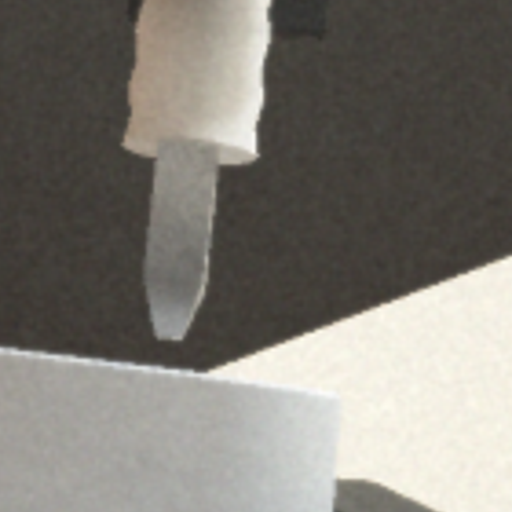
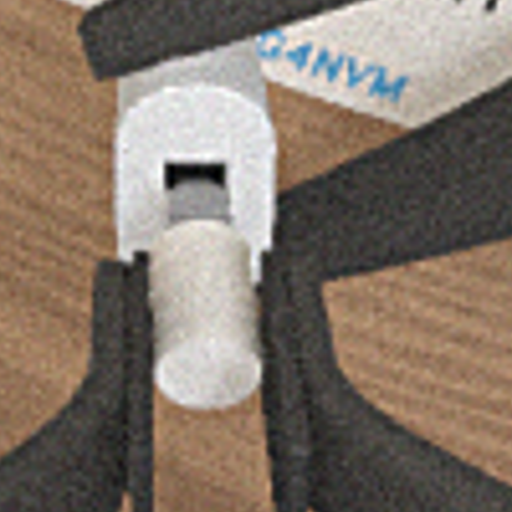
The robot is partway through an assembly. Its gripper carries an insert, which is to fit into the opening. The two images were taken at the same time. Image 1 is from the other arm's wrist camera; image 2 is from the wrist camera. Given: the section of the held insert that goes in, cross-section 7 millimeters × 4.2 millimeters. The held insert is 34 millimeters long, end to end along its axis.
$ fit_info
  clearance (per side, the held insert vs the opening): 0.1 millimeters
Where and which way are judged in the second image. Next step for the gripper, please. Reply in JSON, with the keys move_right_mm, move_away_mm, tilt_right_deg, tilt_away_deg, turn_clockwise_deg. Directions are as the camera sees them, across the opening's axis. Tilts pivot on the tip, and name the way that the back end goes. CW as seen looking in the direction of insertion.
{"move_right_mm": 0.0, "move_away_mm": 0.0, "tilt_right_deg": 0, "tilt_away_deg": 0, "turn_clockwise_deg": 0}
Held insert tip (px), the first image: [168, 337]
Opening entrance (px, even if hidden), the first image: [165, 373]
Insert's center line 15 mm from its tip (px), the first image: [190, 138]
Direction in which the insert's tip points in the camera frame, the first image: [-0.13, 0.98, -0.13]
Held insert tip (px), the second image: [196, 188]
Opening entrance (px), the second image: [196, 176]
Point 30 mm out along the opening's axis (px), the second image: [205, 331]
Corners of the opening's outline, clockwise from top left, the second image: [165, 161], [227, 160], [226, 191], [165, 192]
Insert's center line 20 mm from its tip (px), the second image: [203, 288]
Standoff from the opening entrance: 2.7 mm
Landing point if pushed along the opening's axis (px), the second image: [196, 176]
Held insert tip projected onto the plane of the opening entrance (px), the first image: [165, 373]
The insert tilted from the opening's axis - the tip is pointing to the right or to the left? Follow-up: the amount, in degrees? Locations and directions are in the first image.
0 degrees
